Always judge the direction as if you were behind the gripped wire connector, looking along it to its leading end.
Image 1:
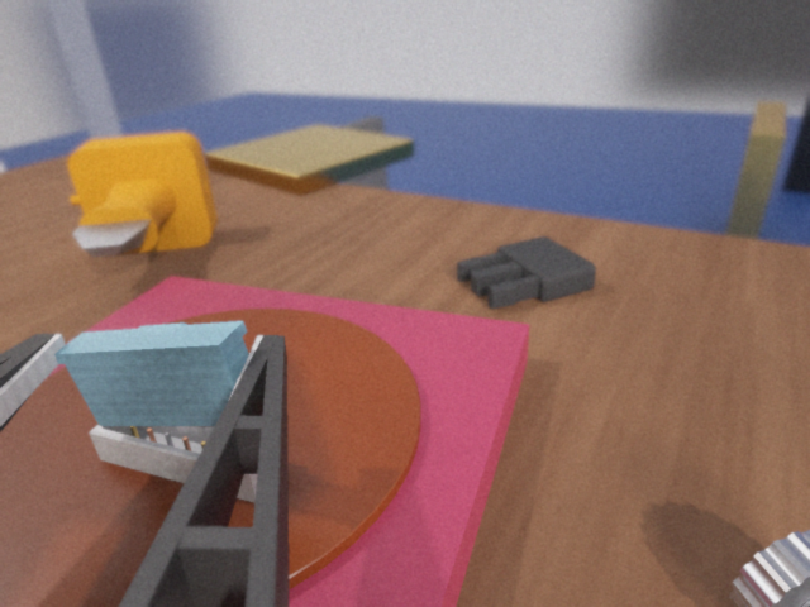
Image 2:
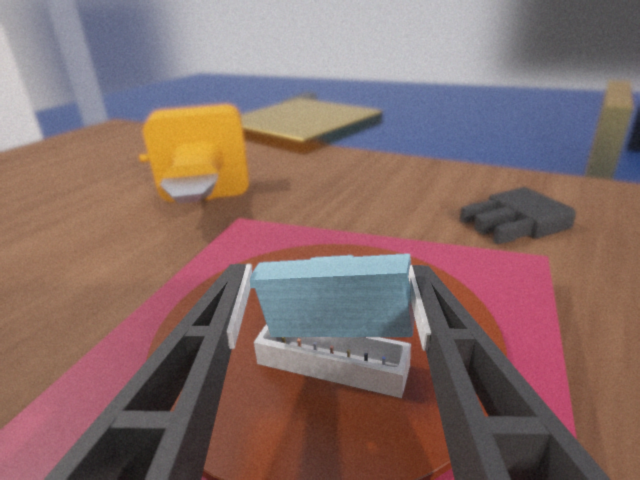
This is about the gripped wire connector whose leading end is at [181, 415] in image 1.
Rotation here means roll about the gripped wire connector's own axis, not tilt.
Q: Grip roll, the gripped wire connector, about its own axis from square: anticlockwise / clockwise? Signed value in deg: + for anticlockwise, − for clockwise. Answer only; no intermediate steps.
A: -14
